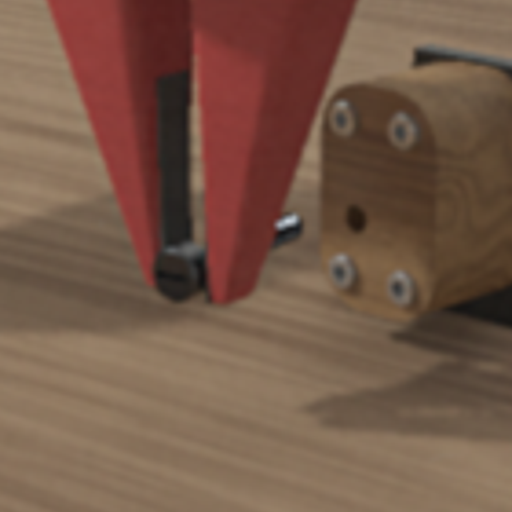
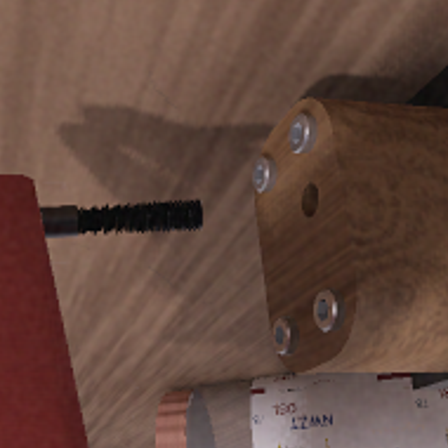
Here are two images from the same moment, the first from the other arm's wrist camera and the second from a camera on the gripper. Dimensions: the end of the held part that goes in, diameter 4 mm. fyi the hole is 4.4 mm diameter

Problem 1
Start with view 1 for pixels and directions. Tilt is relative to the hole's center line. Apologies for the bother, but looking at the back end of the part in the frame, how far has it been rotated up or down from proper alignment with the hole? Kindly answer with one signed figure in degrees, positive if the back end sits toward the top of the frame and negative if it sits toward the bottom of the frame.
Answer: -4.1°
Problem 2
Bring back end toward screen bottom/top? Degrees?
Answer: Toward screen top, 4.1°
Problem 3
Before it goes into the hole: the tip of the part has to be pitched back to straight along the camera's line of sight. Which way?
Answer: Toward the lens
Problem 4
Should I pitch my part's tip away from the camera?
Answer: No.
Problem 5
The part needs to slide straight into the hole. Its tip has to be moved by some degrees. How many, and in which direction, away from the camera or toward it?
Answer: 10.9 degrees, toward the camera.
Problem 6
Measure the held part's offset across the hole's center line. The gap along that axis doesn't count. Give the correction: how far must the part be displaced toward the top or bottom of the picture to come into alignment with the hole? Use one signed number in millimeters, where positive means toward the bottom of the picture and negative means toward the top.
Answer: +1.5 mm
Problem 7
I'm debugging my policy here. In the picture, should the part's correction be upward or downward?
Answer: Downward
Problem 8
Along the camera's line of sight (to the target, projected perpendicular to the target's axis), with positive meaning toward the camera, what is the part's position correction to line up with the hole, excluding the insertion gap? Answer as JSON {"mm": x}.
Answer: {"mm": -1.9}
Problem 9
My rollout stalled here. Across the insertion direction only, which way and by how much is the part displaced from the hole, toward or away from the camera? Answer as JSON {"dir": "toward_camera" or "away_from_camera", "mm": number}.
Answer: {"dir": "toward_camera", "mm": 1.9}
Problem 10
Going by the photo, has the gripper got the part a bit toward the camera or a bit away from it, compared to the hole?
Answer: A bit toward the camera, 1.9 mm.
